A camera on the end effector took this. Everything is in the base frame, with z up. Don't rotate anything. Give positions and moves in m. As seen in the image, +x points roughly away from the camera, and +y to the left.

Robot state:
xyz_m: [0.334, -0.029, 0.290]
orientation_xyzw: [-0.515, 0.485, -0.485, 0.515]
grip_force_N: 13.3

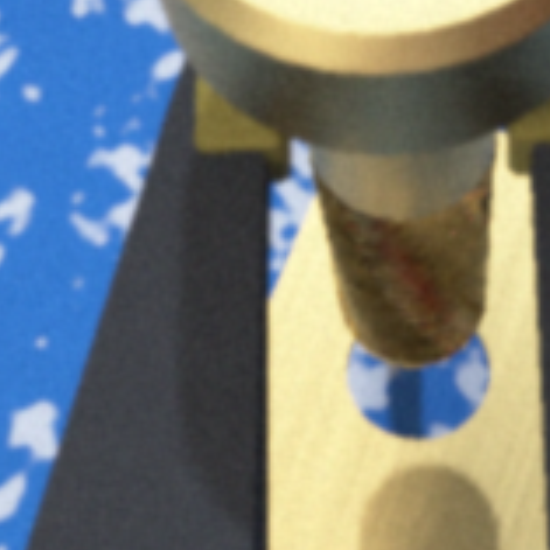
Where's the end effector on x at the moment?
0.334 m
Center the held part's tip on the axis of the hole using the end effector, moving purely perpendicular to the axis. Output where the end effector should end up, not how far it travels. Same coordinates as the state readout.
[0.332, -0.029, 0.290]
